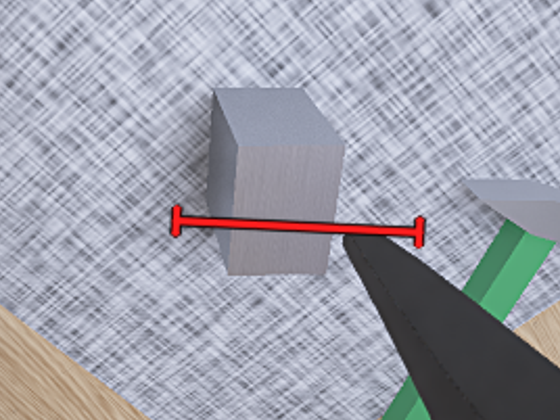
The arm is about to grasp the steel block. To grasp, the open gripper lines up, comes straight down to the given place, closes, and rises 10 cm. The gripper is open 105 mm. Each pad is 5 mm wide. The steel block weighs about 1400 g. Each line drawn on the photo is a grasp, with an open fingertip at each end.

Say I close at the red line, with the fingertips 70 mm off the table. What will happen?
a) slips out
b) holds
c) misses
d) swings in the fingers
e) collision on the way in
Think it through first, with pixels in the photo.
Open fingertips: [176, 220] and [419, 232]
Way in: clear.
Between the pads: nothing. They close 6 mm short of it.
Answer: c
